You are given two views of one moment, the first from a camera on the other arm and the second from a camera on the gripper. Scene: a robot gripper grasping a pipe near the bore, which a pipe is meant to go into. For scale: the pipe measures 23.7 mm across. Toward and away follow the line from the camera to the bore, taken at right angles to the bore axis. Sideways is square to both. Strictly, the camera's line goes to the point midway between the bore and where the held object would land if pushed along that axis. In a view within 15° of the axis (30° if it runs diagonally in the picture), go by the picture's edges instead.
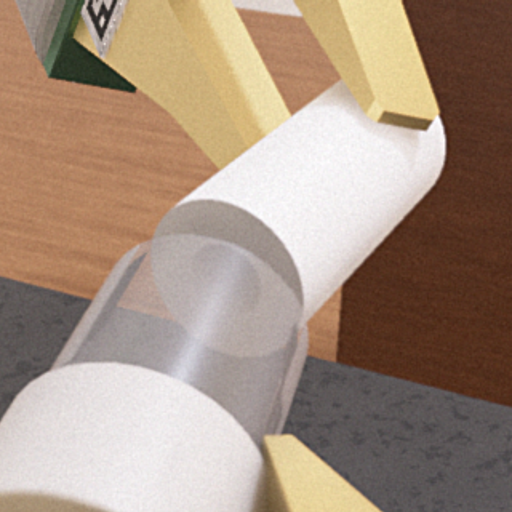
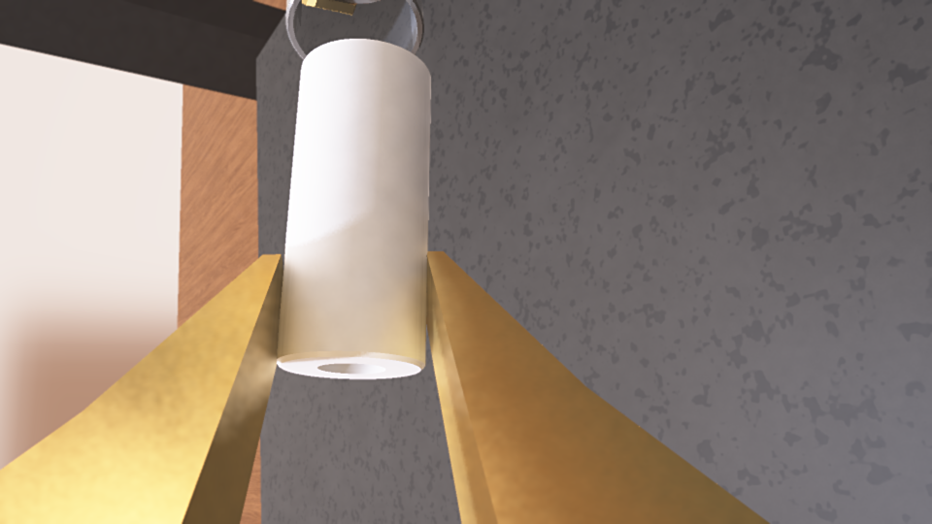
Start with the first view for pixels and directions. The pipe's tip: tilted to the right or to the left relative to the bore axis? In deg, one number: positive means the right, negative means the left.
-15
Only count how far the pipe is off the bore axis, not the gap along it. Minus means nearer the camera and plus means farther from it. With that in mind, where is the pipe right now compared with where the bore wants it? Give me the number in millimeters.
+2 mm
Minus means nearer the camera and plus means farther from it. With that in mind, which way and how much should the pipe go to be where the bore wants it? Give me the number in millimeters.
-2 mm
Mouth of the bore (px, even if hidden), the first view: (204, 326)
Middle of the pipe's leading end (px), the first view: (225, 280)
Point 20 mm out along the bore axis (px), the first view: (242, 244)
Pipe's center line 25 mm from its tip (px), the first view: (305, 207)
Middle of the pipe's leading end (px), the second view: (367, 78)
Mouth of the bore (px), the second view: (356, 30)
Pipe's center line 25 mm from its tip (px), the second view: (360, 203)
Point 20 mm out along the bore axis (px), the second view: (356, 104)
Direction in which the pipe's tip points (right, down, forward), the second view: [0.00, -0.95, 0.31]
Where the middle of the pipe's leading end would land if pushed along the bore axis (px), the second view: (366, 31)
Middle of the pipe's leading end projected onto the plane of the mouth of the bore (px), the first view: (199, 336)
